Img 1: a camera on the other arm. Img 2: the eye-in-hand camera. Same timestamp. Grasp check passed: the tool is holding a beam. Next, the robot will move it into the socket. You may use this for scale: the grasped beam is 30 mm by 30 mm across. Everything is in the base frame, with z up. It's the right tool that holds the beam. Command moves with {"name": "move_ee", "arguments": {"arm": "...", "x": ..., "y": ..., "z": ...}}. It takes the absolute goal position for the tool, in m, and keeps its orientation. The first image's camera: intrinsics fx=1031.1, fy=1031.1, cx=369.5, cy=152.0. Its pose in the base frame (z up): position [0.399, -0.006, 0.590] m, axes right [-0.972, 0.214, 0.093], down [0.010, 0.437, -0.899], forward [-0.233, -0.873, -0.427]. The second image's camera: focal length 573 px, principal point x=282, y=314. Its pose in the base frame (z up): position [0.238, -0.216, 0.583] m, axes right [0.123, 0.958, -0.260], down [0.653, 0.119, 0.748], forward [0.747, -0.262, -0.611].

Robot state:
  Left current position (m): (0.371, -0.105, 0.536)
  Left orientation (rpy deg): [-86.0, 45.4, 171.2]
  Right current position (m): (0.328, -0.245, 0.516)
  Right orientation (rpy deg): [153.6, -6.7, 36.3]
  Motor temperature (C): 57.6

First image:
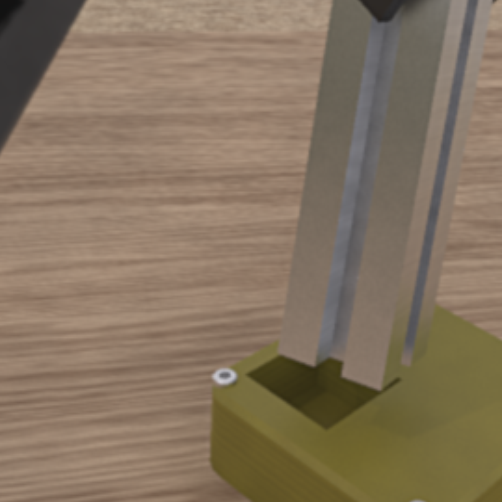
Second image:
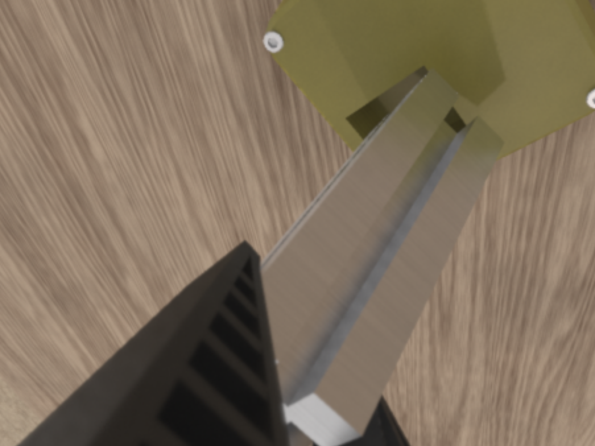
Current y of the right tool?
-0.245
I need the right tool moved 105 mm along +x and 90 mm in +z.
{"name": "move_ee", "arguments": {"arm": "right", "x": 0.433, "y": -0.245, "z": 0.606}}
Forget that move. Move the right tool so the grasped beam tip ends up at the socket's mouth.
{"name": "move_ee", "arguments": {"arm": "right", "x": 0.334, "y": -0.253, "z": 0.502}}
